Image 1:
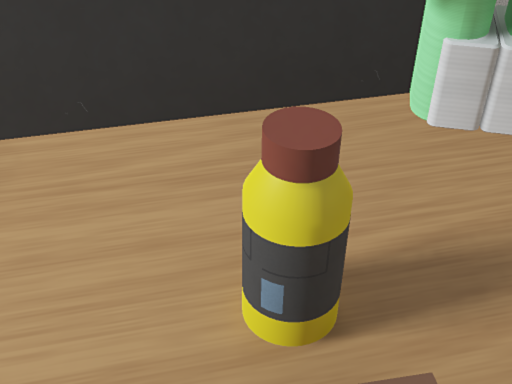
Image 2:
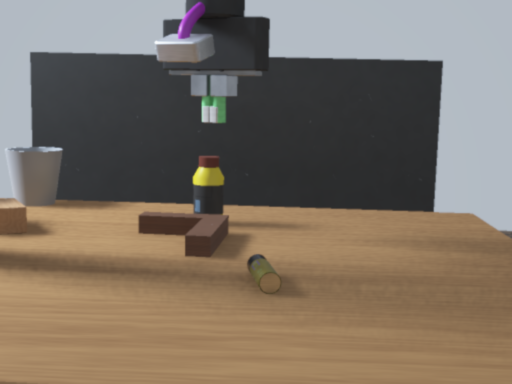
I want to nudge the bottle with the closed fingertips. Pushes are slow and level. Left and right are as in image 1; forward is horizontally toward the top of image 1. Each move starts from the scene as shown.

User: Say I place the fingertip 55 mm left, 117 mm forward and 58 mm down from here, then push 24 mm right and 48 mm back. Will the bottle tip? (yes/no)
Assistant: yes

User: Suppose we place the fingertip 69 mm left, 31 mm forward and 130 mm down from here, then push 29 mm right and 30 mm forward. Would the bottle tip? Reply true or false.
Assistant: false

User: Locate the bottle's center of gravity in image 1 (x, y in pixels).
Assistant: (294, 237)
